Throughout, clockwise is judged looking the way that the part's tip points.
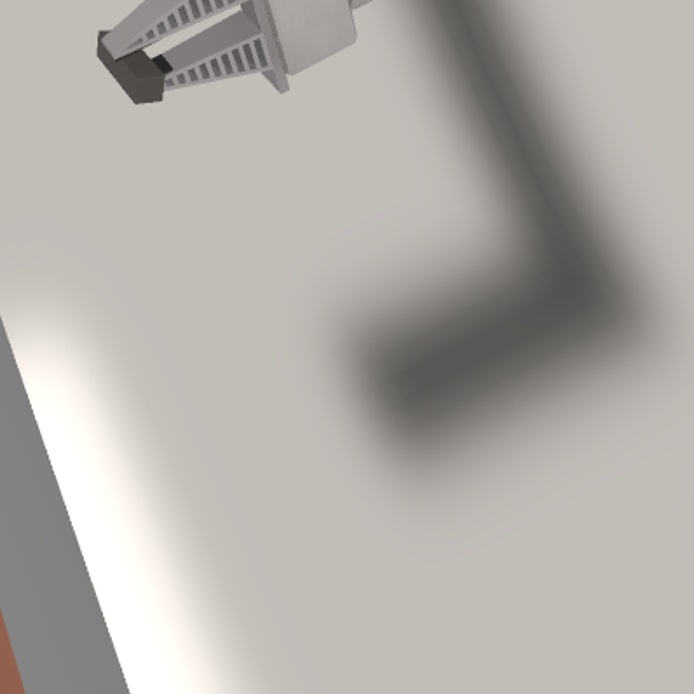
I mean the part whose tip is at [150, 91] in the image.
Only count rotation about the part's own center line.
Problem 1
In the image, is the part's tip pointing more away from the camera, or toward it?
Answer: toward
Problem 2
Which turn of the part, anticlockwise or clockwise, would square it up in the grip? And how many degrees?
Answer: clockwise, 25°
